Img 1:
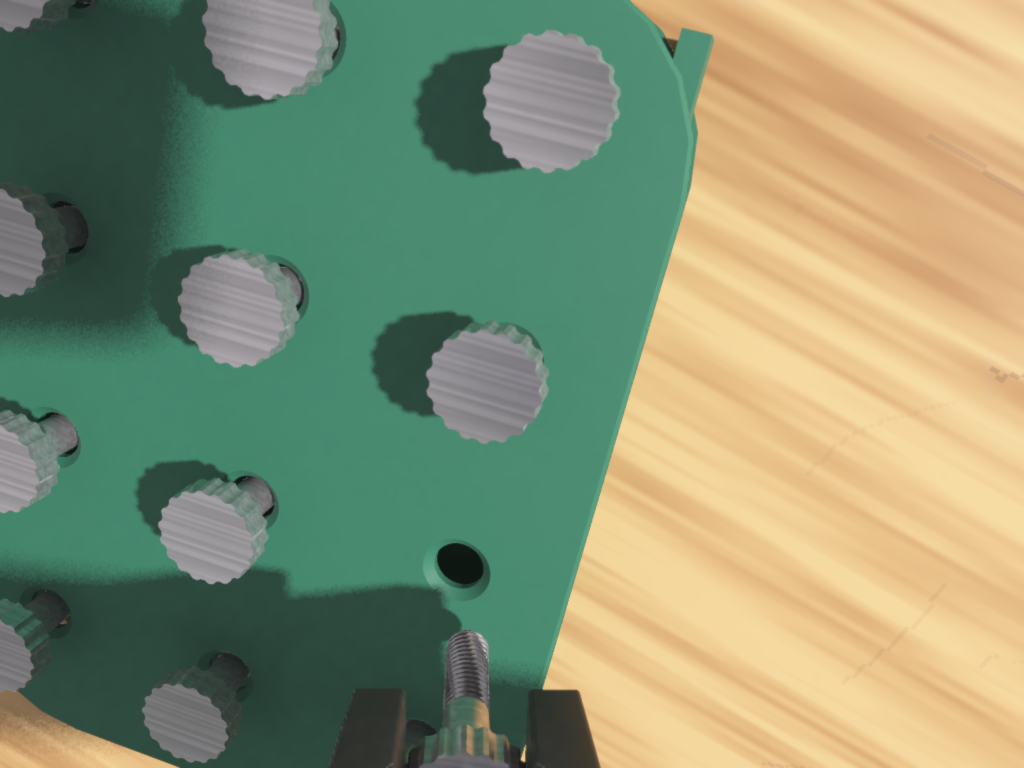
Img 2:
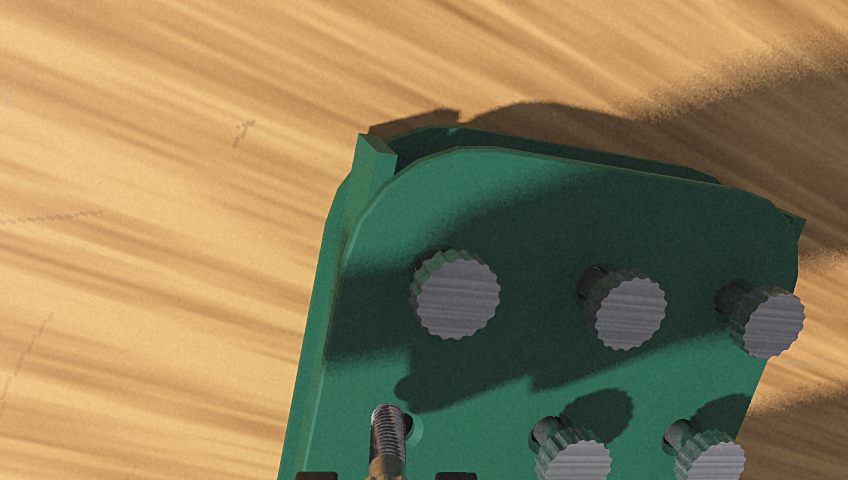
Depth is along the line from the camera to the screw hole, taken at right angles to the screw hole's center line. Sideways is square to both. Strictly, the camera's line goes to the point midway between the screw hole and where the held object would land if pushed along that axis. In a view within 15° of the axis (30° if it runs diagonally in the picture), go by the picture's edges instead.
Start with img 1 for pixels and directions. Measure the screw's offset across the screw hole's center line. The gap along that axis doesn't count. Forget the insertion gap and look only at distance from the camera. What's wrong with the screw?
Too far from the camera.
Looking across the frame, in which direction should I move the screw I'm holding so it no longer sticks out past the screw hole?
To the left.
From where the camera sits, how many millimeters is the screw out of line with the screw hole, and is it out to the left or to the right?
5.3 mm, to the right
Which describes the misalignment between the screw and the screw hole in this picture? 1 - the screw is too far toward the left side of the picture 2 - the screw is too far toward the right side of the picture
2
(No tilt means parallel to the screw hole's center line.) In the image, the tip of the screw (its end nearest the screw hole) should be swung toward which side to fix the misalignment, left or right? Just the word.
right
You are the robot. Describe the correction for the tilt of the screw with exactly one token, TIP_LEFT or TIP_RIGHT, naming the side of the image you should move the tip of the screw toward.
TIP_RIGHT
